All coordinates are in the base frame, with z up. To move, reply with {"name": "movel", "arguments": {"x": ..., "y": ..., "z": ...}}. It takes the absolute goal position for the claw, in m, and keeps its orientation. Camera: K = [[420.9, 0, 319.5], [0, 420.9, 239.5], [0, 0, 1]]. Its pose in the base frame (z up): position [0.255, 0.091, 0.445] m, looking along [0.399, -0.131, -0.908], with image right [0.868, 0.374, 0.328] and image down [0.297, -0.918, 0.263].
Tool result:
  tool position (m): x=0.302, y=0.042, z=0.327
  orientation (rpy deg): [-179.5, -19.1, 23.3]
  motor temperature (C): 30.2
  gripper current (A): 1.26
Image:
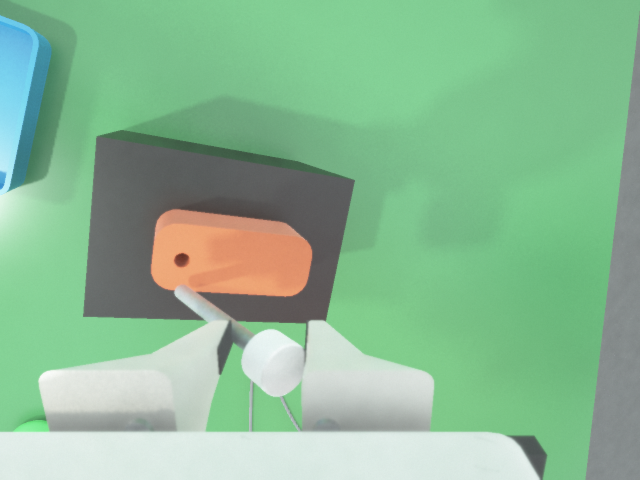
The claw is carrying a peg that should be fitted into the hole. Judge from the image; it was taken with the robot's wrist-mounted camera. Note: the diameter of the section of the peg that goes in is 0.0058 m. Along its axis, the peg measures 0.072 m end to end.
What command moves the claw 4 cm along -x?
{"name": "movel", "arguments": {"x": 0.262, "y": 0.042, "z": 0.327}}

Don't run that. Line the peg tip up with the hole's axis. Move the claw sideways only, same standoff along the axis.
{"name": "movel", "arguments": {"x": 0.299, "y": 0.052, "z": 0.327}}

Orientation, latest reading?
[-179.5, -19.1, 23.3]
